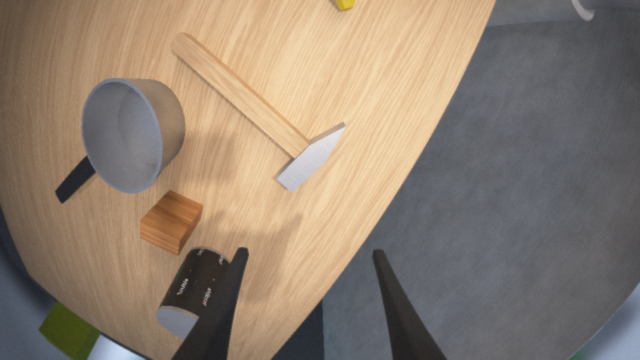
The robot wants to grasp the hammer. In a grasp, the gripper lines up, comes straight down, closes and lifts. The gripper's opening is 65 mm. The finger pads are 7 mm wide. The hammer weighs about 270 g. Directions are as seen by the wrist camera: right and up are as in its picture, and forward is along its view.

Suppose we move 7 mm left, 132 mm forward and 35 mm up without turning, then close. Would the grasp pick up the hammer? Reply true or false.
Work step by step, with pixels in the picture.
Open fingertips: (276, 181) and (339, 183)
Their height above the table: 10 mm
Way in: clear.
The fingers overlap it by 12 mm from their tips.
They meet a corner or a slope.
That's too steep for friction to hold.
Answer: false

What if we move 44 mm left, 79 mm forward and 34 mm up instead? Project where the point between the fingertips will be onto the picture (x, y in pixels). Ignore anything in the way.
(260, 185)

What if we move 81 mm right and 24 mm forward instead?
(436, 237)

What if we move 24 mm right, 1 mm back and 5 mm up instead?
(358, 244)

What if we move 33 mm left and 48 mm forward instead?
(267, 233)

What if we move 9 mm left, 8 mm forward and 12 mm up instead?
(293, 227)

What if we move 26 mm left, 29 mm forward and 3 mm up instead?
(270, 234)

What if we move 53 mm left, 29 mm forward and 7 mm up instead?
(231, 227)

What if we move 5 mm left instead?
(300, 253)
